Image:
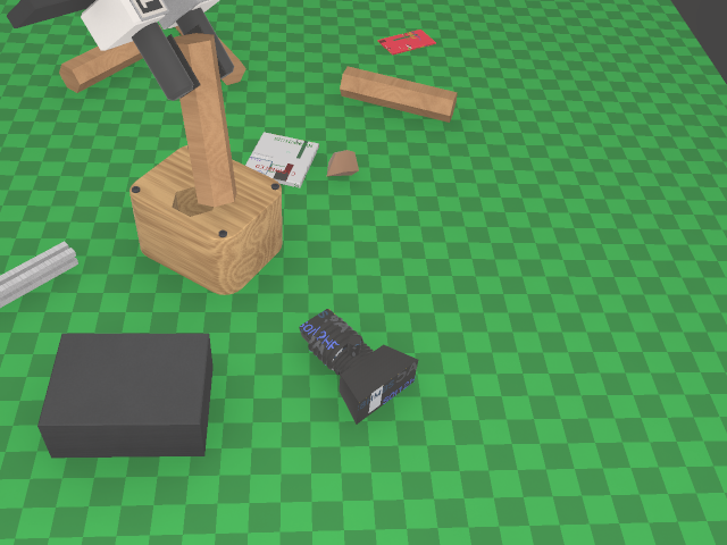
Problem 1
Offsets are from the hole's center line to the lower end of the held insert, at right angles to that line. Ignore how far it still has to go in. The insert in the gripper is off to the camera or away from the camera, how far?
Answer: To the camera, 11 mm.
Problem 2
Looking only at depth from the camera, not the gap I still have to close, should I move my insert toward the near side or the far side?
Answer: Toward the far side.
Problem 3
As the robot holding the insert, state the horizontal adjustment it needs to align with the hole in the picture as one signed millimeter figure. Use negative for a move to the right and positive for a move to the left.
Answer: +12 mm
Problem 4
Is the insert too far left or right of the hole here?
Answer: right
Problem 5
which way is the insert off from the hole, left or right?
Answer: right
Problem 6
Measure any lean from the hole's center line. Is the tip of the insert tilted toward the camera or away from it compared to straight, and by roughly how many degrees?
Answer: Toward the camera, 17°
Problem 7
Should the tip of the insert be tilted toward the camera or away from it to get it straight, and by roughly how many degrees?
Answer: Away from the camera, 17°
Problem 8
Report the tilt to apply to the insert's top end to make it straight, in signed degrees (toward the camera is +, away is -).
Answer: +17°
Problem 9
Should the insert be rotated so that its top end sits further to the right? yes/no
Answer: yes
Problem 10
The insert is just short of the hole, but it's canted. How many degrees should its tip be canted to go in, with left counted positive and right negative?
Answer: +3°
